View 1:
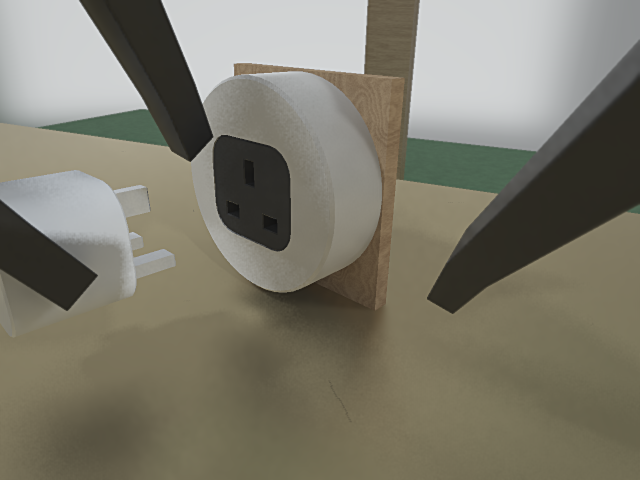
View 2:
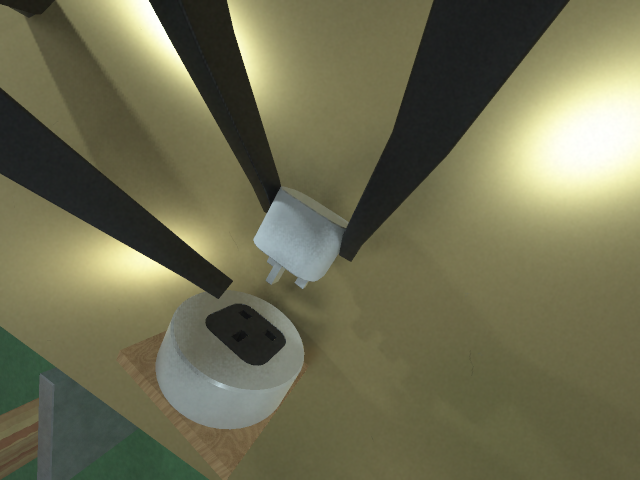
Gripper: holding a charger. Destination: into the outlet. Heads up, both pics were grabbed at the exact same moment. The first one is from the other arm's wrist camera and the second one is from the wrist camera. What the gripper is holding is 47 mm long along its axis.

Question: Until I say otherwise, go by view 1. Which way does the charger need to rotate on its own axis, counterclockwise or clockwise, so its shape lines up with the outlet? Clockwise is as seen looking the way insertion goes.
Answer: Clockwise
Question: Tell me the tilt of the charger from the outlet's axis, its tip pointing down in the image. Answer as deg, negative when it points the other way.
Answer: +1.0
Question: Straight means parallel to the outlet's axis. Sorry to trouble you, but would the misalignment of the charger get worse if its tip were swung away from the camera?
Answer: No
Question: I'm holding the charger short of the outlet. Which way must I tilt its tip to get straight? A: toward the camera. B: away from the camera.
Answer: B
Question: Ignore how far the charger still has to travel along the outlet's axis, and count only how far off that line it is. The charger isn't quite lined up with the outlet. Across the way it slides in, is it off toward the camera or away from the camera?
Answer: away
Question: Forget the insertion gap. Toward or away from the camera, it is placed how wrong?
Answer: Too far away from the camera
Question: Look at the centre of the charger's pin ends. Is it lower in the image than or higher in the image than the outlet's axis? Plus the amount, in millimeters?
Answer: Lower, 0.2 mm
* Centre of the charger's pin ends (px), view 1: (150, 220)
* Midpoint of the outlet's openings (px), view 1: (249, 192)
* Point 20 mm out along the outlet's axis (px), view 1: (204, 205)
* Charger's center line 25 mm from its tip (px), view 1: (68, 241)
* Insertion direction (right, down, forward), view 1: [0.69, -0.29, 0.67]
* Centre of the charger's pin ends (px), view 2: (278, 278)
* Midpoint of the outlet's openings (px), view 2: (248, 330)
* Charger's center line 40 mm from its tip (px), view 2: (312, 218)
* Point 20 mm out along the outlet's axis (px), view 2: (261, 304)
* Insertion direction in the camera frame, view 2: [-0.47, 0.85, 0.25]
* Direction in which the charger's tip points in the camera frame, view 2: [-0.50, 0.82, 0.26]
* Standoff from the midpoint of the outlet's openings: 39.8 mm
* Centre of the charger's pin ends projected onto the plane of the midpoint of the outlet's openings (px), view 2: (250, 331)
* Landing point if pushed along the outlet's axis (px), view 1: (247, 193)
